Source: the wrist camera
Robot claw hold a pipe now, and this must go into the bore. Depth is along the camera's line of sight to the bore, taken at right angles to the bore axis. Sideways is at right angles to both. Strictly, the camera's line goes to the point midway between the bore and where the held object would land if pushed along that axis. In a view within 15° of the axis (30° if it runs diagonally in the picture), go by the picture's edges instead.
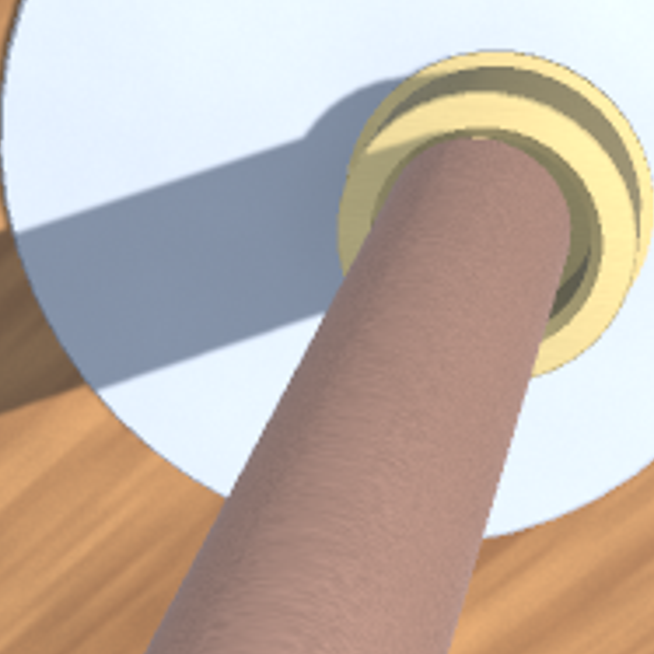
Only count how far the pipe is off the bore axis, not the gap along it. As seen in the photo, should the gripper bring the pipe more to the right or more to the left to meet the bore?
It should bring it more to the right.
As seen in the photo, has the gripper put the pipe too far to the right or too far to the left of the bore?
It has put it too far to the left.
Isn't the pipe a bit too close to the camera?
Yes
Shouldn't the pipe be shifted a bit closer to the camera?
No
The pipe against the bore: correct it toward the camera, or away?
away
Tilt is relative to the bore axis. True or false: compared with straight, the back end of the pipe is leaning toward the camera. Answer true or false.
false
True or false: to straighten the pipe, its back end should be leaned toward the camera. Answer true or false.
true
